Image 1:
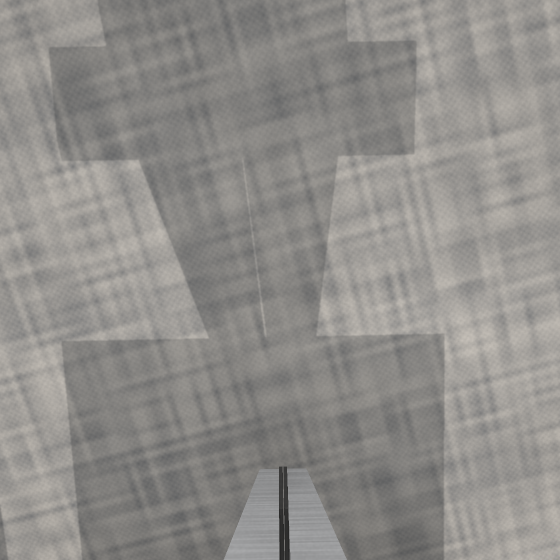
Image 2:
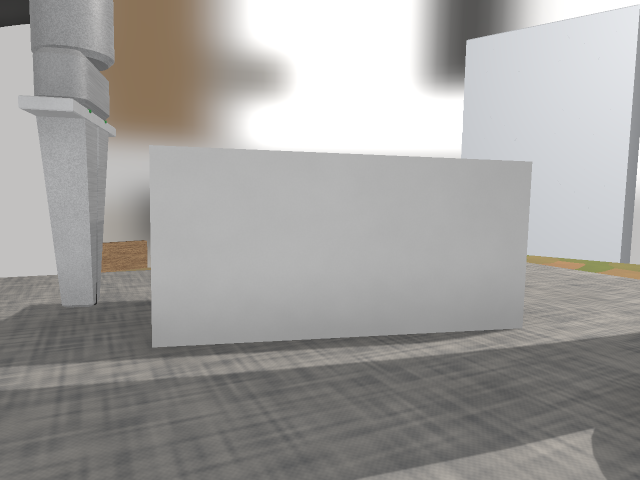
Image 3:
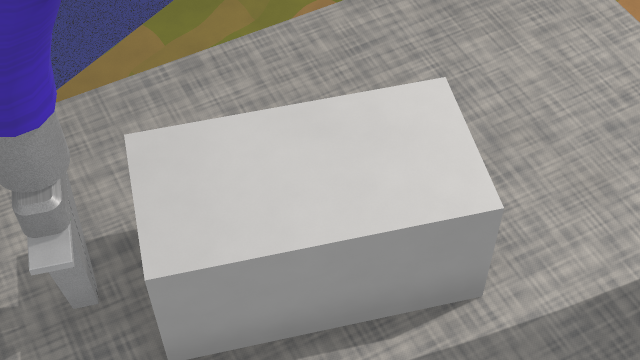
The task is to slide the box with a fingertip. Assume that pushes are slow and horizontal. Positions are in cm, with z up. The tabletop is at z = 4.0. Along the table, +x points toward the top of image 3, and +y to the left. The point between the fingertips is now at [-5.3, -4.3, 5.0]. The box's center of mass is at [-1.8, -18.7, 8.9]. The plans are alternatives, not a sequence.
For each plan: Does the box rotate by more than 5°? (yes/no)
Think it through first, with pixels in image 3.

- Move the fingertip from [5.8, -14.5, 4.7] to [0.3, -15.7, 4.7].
Center of mass: [309, 218]
Path: [252, 166] to [266, 229]
Looking along the push, its line passes 2.5 cm right of the center of mass.
Pushing on the right turns it counterclockwise.
Answer: yes

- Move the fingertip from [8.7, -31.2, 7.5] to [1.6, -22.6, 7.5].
Center of mass: [309, 218]
Path: [485, 108] to [368, 187]
Looking along the push, its line passes 0.1 cm right of the center of mass.
That leaves almost no lever to turn it.
Answer: no

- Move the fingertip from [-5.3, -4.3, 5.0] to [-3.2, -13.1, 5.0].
Center of mass: [309, 218]
Path: [85, 298] to [224, 270]
Looking along the push, its line passes 0.1 cm right of the center of mass.
That leaves almost no lever to turn it.
Answer: no

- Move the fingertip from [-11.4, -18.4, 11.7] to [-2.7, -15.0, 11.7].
Center of mass: [309, 218]
Path: [300, 330] to [246, 202]
Looking along the push, its line passes 3.8 cm left of the center of mass.
Pushing on the left turns it clockwise.
Answer: yes

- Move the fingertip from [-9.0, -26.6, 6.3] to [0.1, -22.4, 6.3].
Center of mass: [309, 218]
Path: [439, 338] to [365, 217]
Looking along the push, its line passes 4.1 cm right of the center of mass.
Pushing on the right turns it counterclockwise.
Answer: yes
